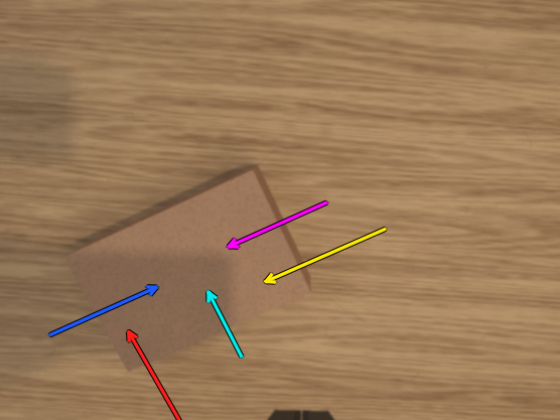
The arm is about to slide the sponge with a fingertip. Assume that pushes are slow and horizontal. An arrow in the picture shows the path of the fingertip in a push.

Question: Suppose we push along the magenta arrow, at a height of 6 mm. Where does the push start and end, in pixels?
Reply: From [326, 202] to [228, 246]

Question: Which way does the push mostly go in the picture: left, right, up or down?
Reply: left

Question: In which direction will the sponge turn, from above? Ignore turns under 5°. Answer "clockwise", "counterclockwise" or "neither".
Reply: neither
